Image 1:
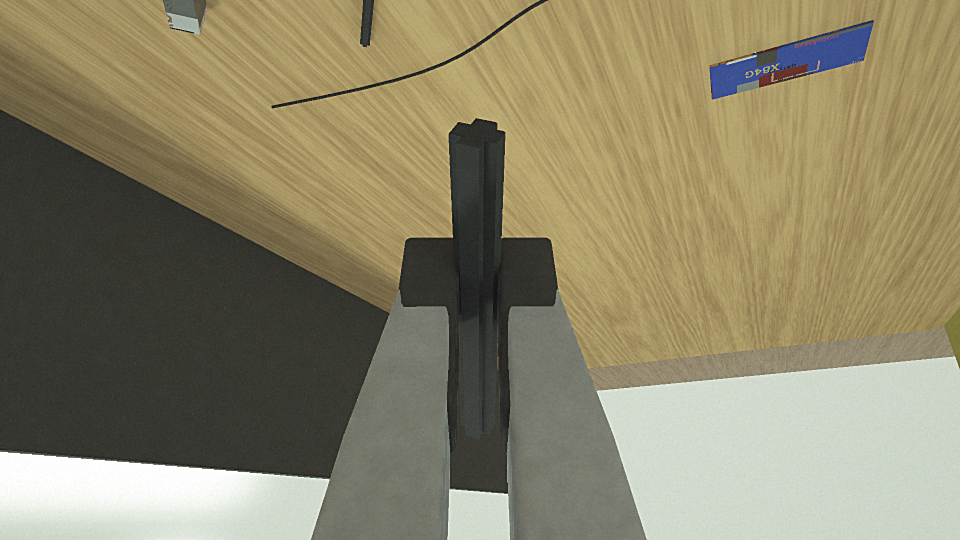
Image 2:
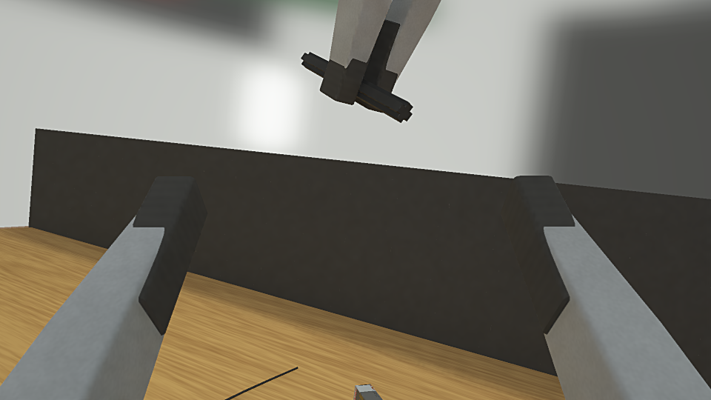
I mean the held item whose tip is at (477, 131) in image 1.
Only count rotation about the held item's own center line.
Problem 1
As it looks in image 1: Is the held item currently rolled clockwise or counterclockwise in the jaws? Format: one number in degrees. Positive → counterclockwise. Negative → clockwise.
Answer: -22

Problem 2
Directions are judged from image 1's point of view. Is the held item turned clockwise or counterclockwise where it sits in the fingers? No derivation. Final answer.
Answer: clockwise

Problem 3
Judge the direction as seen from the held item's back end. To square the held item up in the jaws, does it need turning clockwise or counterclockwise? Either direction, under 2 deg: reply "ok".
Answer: clockwise

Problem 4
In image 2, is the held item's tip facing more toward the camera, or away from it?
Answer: toward

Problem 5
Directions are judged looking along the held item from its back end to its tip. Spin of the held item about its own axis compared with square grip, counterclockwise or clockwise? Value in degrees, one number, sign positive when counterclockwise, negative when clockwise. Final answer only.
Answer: 22
